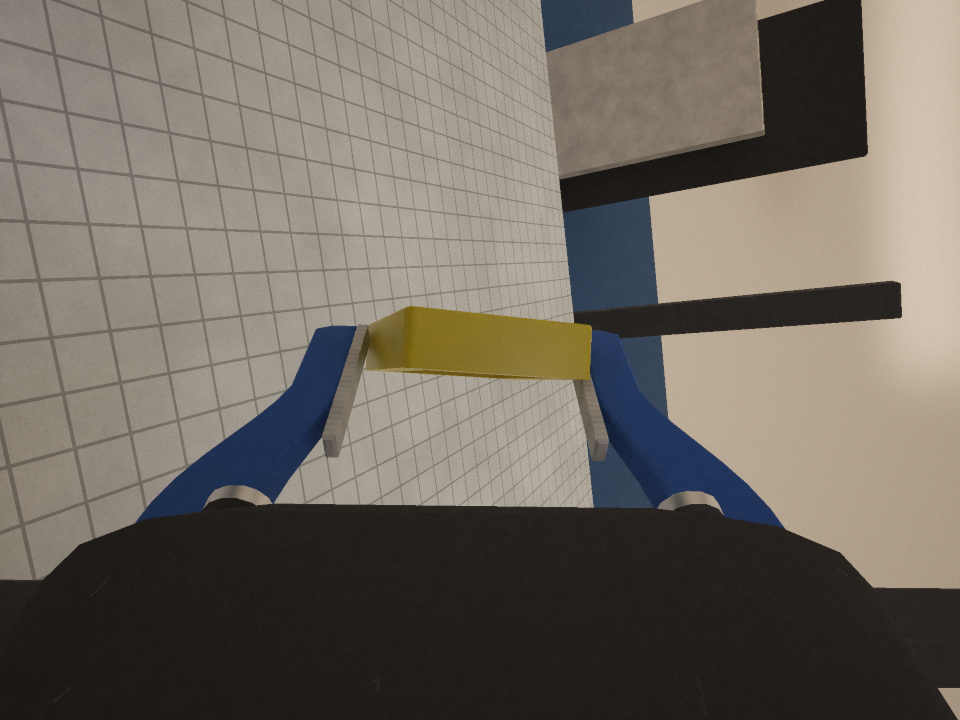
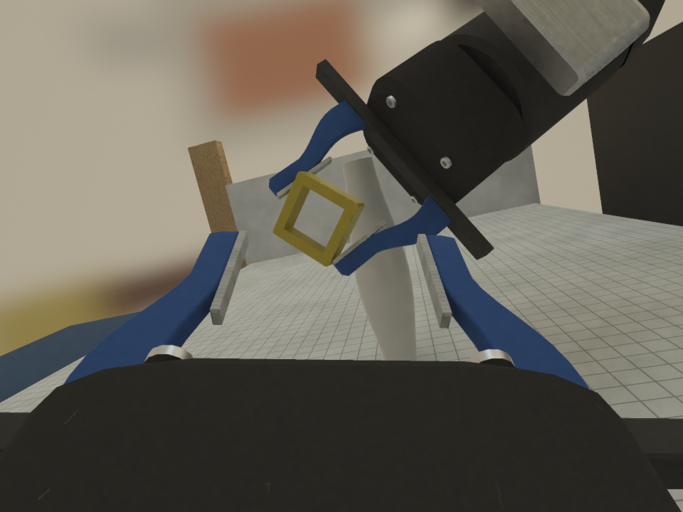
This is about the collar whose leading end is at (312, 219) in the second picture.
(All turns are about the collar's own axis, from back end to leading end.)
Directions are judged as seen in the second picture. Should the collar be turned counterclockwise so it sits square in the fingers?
No

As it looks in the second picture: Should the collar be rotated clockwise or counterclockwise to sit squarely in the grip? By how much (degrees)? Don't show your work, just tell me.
20 degrees clockwise

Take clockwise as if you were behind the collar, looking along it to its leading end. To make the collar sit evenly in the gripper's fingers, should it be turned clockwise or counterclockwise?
Counterclockwise
